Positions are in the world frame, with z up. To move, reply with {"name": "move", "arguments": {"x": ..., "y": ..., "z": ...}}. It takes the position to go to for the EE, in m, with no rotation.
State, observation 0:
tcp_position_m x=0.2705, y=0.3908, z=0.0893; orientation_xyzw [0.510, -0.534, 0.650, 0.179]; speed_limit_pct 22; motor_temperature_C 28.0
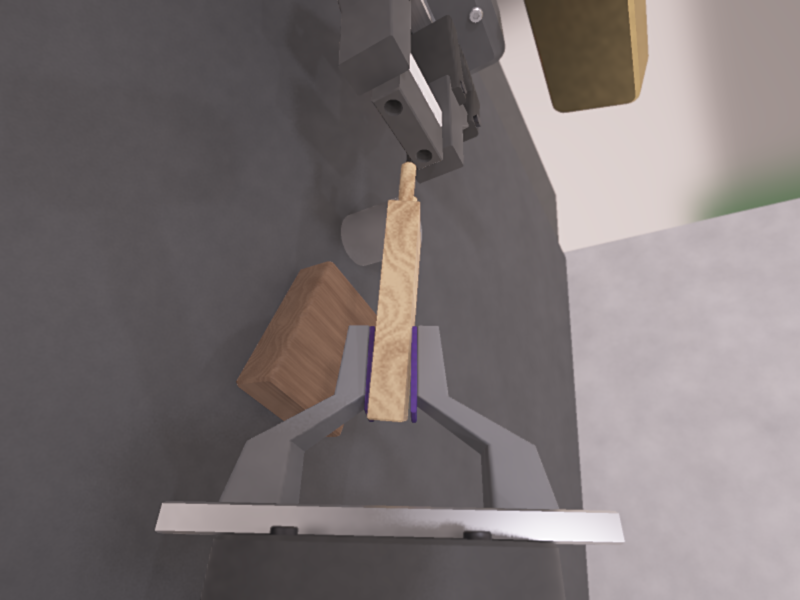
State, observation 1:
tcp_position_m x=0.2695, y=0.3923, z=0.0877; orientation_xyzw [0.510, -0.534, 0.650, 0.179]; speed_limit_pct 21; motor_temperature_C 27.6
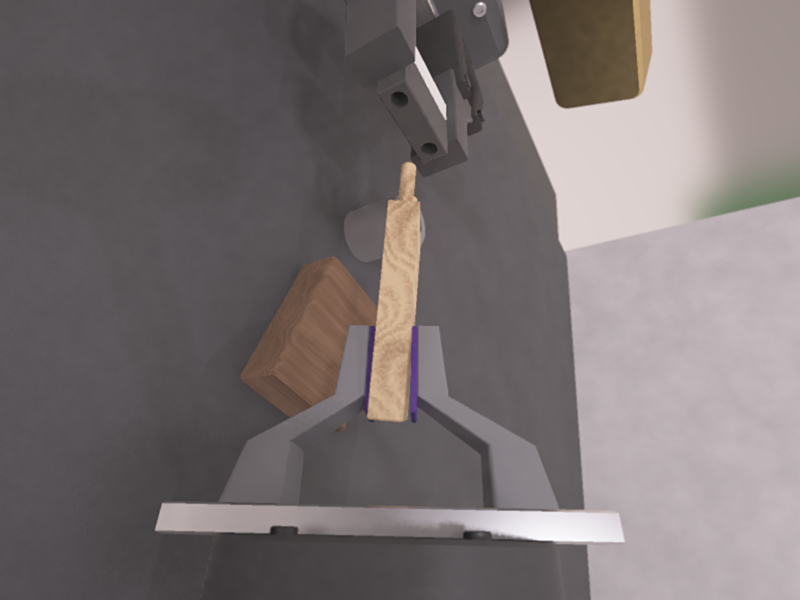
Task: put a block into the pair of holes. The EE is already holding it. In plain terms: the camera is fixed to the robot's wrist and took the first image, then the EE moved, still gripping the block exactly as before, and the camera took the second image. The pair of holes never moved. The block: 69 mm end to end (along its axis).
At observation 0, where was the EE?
x=0.2705, y=0.3908, z=0.0893
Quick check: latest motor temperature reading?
27.6 C
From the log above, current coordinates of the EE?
x=0.2695, y=0.3923, z=0.0877
